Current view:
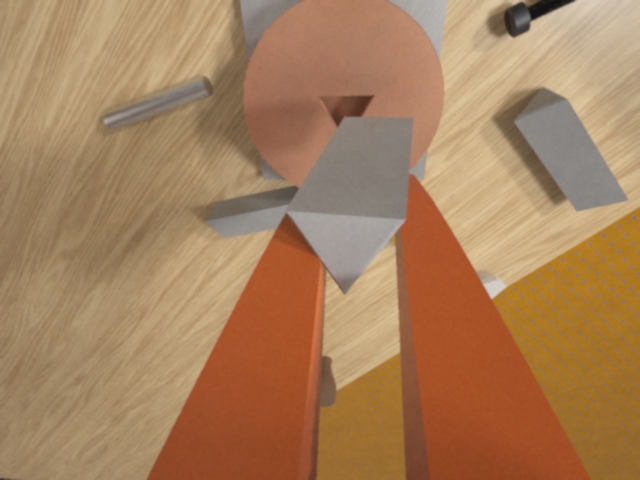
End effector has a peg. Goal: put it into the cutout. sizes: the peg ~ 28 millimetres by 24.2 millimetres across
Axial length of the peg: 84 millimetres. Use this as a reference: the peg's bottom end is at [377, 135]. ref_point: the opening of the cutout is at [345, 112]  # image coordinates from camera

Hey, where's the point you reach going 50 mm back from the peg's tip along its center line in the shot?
[362, 185]
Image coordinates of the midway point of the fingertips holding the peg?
[361, 180]
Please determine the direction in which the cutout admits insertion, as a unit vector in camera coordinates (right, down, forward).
[0.07, -0.56, 0.83]
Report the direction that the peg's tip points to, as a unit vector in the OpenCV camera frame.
[0.23, -0.53, 0.82]
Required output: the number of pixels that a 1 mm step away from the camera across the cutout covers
1.9
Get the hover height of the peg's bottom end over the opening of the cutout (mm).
45.7 mm
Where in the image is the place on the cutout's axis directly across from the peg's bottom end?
[345, 143]
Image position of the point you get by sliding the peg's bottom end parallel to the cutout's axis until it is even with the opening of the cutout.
[372, 106]
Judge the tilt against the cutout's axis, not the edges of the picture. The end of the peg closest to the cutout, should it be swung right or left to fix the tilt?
It should be swung left.
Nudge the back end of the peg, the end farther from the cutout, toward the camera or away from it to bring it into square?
Away from it
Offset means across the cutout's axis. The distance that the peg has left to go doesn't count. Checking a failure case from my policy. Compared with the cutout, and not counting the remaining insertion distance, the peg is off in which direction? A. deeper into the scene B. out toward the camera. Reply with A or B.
B
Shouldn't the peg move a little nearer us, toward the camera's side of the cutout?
No
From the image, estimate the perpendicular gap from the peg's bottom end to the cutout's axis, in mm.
14.1 mm
